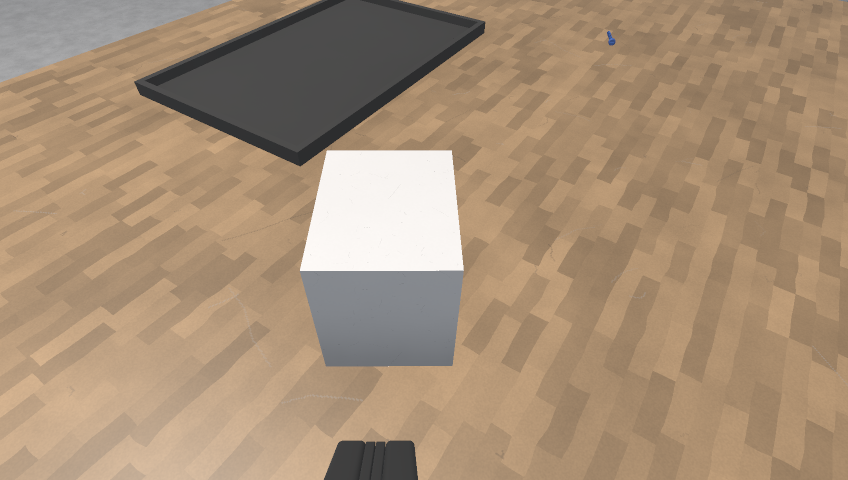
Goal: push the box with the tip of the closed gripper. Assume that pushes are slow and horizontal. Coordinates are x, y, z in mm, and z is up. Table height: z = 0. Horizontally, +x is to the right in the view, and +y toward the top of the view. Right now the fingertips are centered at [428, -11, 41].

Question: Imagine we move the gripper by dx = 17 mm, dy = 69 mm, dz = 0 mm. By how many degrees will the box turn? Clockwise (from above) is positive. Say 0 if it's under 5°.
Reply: -14

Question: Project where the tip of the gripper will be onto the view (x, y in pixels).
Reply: [436, 263]

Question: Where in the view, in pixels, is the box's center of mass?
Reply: [389, 257]

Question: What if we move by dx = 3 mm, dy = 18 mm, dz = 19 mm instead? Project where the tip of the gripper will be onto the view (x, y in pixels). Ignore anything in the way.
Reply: [389, 365]
